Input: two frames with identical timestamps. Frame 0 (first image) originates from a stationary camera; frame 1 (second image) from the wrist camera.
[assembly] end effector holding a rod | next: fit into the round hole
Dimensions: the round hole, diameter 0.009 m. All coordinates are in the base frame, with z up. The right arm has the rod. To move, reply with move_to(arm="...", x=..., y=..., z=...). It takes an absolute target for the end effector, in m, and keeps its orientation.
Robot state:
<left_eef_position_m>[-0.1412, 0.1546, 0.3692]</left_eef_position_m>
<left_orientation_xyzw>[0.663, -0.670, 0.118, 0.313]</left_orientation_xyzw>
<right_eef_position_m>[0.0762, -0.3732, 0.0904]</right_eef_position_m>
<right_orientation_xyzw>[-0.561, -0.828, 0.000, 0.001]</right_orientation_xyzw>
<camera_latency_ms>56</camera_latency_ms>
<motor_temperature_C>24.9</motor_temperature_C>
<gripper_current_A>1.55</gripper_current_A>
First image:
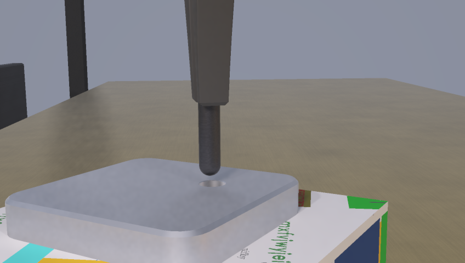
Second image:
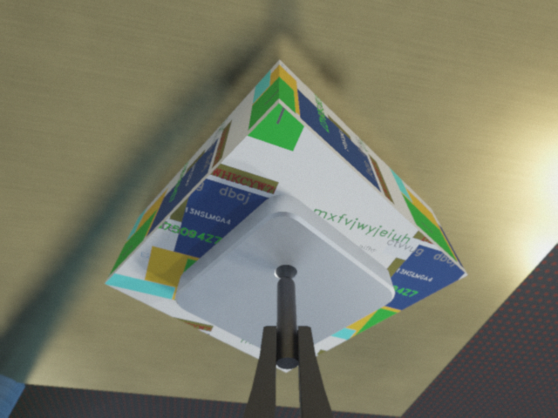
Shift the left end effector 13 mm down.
move_to(arm="left", x=-0.1412, y=0.1546, z=0.3562)
